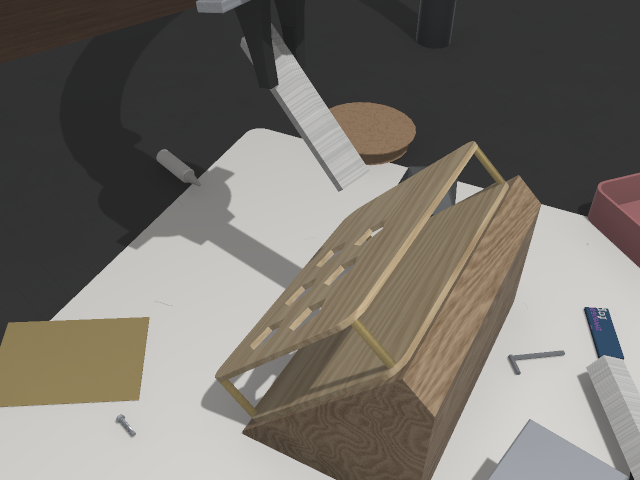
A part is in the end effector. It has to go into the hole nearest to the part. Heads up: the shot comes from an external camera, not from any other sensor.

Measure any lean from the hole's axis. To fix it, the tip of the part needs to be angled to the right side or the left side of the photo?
It needs to be angled to the right side.
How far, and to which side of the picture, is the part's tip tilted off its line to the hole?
6° to the left
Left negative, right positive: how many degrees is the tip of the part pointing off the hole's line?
-6°
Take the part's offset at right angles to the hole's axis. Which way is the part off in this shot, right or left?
It's off to the right.
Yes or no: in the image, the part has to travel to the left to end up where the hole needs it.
Yes
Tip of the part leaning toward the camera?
Yes
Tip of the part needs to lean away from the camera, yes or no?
Yes
